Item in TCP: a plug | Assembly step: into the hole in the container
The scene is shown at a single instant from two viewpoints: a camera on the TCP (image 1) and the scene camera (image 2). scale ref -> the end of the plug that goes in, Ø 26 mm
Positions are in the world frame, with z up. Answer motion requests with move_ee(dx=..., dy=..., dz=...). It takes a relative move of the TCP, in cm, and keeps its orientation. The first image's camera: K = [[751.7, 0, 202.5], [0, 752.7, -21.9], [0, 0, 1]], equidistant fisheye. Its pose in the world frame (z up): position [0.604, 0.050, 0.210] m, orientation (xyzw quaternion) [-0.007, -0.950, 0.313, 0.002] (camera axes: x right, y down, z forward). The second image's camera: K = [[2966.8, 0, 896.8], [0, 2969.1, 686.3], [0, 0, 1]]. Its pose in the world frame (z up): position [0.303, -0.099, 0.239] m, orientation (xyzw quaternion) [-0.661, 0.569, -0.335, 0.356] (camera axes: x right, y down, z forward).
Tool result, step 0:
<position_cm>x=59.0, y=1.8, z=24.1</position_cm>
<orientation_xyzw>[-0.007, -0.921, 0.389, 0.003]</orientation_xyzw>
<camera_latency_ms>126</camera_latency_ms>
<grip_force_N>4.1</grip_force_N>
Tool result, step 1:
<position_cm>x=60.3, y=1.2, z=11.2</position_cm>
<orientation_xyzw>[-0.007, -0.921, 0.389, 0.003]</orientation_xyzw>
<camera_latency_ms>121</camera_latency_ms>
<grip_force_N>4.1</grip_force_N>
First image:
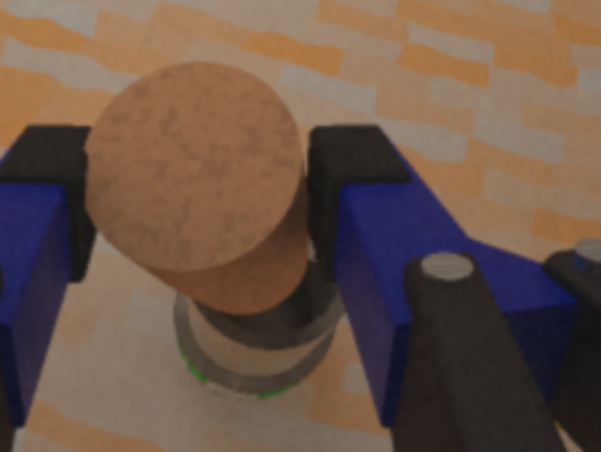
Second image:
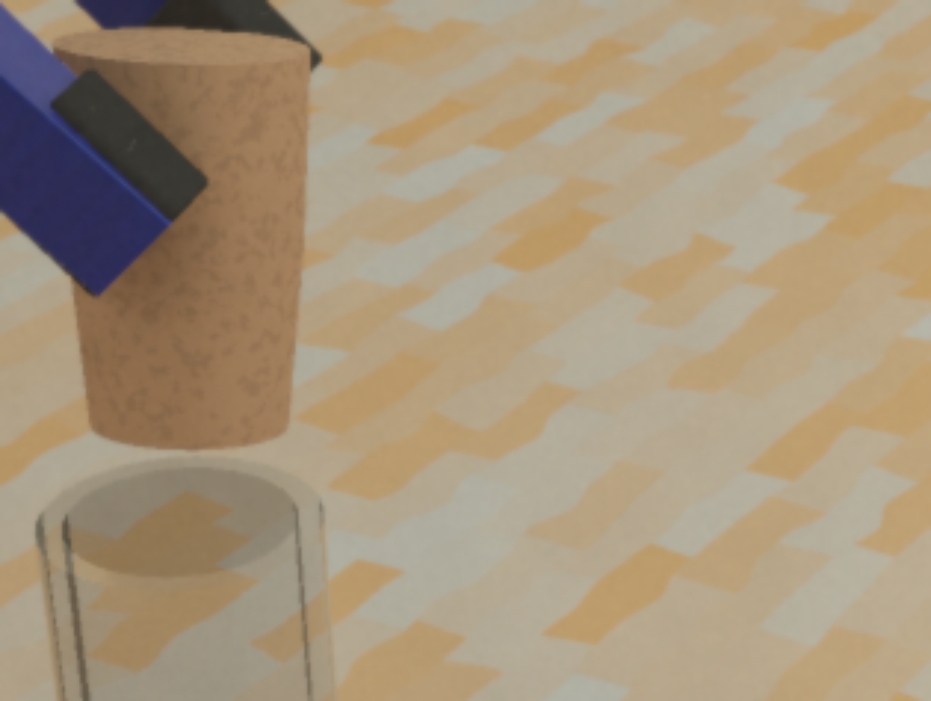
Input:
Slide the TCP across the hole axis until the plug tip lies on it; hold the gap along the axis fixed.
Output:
move_ee(dx=-0.6, dy=0.0, dz=0.0)
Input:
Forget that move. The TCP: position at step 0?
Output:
x=59.0, y=1.8, z=24.1
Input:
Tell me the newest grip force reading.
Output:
4.1 N
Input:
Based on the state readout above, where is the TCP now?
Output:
x=60.3, y=1.2, z=11.2
